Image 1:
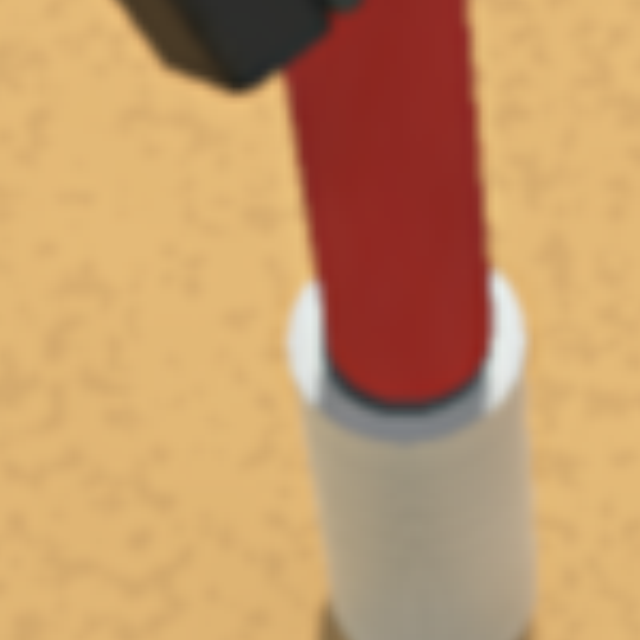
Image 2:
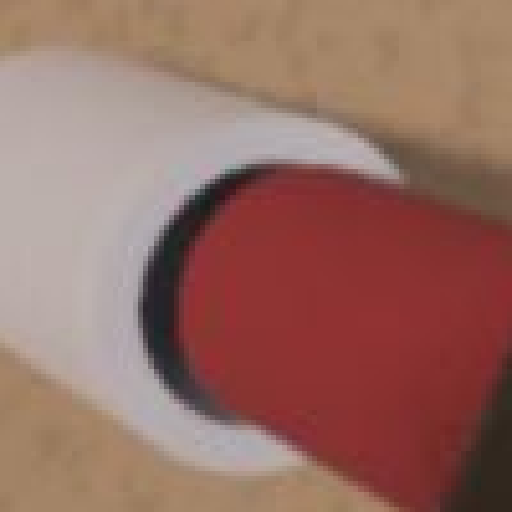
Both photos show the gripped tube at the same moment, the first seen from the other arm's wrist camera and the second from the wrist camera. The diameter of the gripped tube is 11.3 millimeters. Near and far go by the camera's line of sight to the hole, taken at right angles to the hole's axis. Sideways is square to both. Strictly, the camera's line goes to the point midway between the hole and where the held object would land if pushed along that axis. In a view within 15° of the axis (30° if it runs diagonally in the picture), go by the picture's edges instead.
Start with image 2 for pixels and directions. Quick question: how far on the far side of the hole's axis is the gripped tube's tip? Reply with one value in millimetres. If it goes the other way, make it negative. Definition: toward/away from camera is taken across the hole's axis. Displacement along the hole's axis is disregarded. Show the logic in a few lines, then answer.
Image 2: tip at (305,296), hole at (267,293)
Image 1: tip at (409,323), hole at (406,339)
Let g be the gap along the axis, d the offset away from image 2's camera, and s the offset downward in image 2
s ≈ -0.6 mm
In image 2 it looks 1.5 mm out along the axis: 0.35 g + 0.94 d = 1.5
In image 1 it looks 1.0 mm out along the axis: 0.48 g - 0.8 d + 0.37 s = 1.0
Solving: g = 3.2 mm, d = 0.4 mm
So: 0.4
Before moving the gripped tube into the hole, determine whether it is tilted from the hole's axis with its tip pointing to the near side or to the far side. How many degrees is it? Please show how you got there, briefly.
Tip at (305,296)
10 mm back along its center line: (387,333)
If it were straight, that would be at (385,332)
The difference has a component of 2.3 px to the far side
At about 22.52 px/mm, that's 2.3 / 22.52 = 0.1 mm
Its rear end leans asin(0.1 / 10) = 1° that way, so its tip points to the near side
So: 1° to the near side
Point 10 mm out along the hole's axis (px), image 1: (397,263)
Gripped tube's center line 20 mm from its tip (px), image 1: (390,167)
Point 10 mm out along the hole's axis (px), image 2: (343,328)
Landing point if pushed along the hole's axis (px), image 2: (282,285)
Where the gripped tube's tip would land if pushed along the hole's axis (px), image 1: (412,347)
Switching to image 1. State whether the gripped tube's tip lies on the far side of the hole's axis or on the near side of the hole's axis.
Near side
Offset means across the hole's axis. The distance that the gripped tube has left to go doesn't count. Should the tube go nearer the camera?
No
